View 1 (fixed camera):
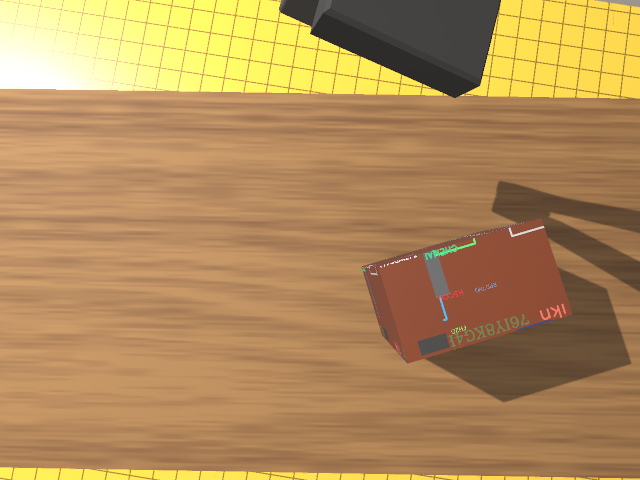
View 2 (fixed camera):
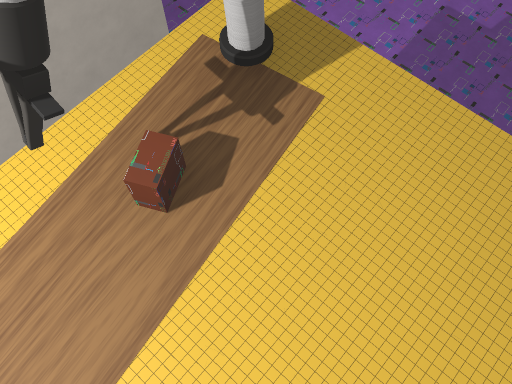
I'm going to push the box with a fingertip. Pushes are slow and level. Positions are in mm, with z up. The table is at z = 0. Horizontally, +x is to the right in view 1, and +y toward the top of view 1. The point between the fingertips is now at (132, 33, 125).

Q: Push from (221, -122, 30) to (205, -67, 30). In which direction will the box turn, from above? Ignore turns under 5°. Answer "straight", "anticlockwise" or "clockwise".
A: straight
